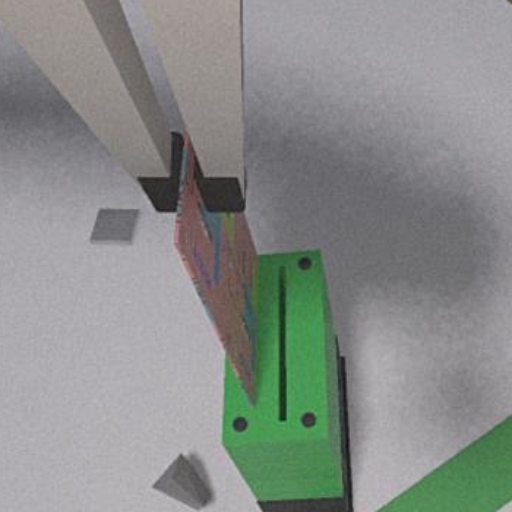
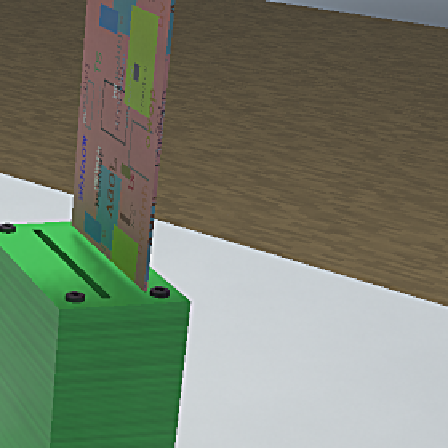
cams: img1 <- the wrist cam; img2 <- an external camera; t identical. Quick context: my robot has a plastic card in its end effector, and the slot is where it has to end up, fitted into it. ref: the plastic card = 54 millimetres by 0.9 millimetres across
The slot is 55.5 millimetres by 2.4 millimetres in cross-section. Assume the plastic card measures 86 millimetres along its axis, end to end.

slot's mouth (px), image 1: (282,338)
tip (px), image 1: (255,329)
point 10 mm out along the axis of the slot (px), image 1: (277,323)
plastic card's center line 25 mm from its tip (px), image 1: (240,287)
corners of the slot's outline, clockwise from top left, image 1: (278,266), (285,265), (286,421), (278,421)
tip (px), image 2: (106,256)
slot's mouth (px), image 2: (69,261)
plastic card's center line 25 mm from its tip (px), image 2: (115,155)
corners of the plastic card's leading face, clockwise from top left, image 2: (72,227), (76,226), (145,289), (141,290)
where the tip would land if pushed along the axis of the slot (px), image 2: (106,263)
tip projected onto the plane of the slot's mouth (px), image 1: (256,331)

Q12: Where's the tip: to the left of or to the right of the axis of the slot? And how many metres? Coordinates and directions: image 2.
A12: right, 0.009 m

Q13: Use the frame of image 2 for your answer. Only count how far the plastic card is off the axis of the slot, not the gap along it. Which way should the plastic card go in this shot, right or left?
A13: It should go left.

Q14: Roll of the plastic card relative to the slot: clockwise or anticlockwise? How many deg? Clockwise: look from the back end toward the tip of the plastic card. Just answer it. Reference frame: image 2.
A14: clockwise, 1 degree

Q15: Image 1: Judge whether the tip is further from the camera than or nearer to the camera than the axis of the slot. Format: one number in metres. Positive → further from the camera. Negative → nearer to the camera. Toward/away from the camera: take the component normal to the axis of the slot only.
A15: 0.005

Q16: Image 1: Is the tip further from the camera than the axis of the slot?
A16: yes
